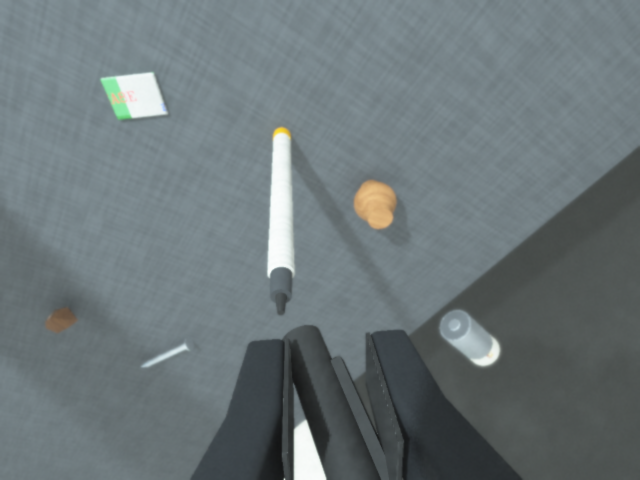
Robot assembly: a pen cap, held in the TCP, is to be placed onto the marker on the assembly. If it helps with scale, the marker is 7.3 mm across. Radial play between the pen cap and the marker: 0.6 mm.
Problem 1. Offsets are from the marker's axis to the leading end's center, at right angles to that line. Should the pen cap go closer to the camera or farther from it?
Farther
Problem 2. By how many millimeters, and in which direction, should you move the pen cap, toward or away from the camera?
5.4 mm away from the camera
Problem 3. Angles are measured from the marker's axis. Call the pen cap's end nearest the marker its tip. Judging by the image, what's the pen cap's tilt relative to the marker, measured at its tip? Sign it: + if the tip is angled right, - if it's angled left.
-17°
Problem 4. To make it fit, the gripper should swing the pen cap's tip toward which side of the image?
Right
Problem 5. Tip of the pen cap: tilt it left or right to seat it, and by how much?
Right by 17°
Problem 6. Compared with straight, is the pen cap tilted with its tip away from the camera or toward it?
It's tilted with its tip toward the camera.
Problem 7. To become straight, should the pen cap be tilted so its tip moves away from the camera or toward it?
It should be tilted so its tip moves away from the camera.
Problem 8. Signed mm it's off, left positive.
-5.1 mm
